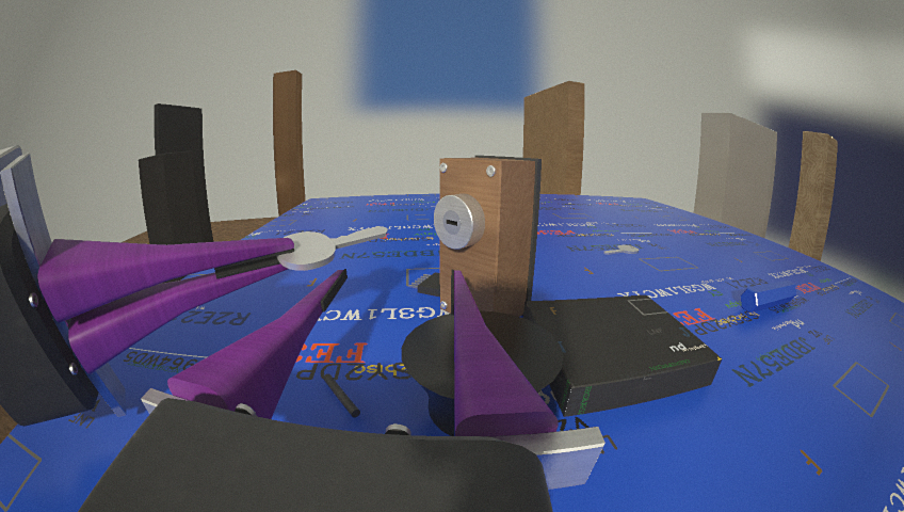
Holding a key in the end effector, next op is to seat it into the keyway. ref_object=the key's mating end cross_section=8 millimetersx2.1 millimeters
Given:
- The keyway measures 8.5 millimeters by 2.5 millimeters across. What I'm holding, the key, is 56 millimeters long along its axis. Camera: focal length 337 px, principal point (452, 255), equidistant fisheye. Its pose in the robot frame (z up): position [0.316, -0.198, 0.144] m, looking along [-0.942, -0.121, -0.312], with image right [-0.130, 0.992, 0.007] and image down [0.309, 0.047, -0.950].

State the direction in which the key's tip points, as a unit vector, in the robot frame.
[-0.78, 0.62, 0.02]
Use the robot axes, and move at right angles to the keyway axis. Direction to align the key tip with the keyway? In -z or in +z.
-z
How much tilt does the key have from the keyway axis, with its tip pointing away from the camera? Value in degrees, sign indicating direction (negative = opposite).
-2
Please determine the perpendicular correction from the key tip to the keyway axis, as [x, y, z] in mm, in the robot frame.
[4.3, 5.8, -1.4]
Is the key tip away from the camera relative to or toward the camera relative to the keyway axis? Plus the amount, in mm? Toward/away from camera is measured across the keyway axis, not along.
away, 6.5 mm
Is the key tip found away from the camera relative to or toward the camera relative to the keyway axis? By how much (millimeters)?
away, 6.5 mm
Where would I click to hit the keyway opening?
(451, 222)
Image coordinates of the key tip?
(386, 230)
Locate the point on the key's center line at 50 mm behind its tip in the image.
(291, 253)
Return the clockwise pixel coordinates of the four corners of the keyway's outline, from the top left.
(446, 219), (457, 221), (457, 226), (446, 223)
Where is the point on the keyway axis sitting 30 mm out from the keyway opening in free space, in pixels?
(409, 231)
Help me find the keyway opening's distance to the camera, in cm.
18.9 cm
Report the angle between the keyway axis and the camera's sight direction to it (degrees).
46°
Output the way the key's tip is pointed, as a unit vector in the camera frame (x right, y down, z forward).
[0.72, -0.24, 0.66]
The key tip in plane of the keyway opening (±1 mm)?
no
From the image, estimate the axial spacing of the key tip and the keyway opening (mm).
39.5 mm
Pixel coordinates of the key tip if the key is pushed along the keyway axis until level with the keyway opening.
(442, 218)
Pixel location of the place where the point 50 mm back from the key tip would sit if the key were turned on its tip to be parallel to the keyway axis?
(292, 251)
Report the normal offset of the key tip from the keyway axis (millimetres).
7.3 mm
